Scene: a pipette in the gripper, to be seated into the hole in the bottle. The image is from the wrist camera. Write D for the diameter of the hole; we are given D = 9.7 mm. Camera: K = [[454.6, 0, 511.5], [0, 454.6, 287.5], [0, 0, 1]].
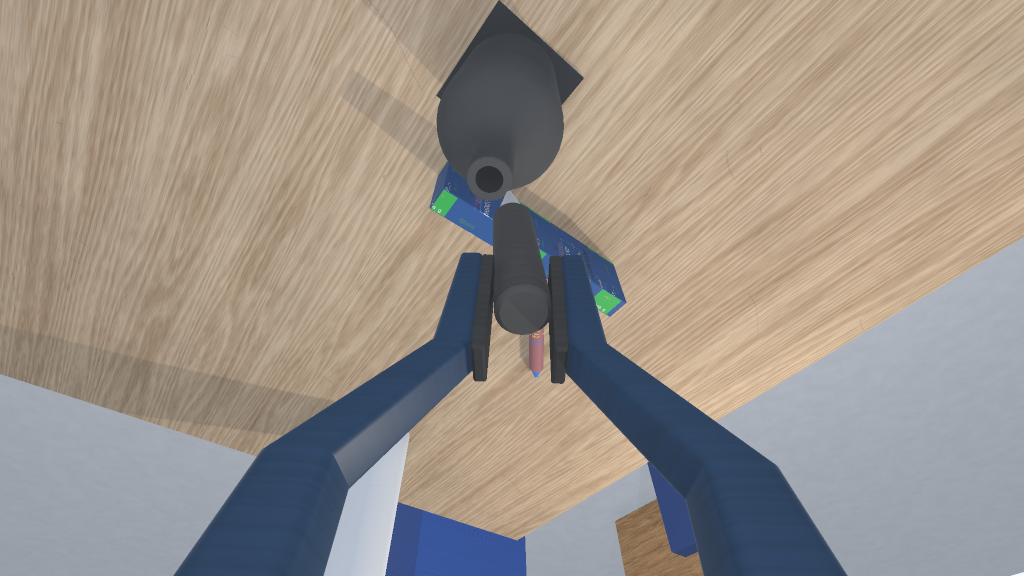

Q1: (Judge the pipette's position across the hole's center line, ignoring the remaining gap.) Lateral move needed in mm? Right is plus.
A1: -7 mm
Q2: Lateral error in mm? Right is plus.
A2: 7 mm
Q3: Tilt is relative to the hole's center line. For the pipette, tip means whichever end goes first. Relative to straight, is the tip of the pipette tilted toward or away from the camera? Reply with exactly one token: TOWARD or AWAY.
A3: AWAY
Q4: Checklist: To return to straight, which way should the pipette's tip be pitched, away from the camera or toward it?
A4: The tip should be pitched 8° toward the camera.
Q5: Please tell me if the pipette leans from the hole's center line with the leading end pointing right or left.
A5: left
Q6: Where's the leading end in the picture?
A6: [508, 193]
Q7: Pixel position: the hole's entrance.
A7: [489, 179]
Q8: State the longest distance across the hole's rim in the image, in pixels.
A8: 28 px
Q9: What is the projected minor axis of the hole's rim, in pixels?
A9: 26 px
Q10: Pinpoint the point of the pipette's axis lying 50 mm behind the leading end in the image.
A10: [516, 257]
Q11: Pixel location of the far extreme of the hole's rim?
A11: [487, 192]
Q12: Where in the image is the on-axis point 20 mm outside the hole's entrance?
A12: [483, 204]
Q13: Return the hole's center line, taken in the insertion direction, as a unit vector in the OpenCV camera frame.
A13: [0.04, -0.58, 0.81]
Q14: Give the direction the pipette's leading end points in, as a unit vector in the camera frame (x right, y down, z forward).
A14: [-0.04, -0.47, 0.88]
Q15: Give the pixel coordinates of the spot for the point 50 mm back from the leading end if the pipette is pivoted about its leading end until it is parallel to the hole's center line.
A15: [499, 281]
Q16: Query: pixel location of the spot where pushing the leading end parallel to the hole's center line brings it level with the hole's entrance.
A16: [510, 180]
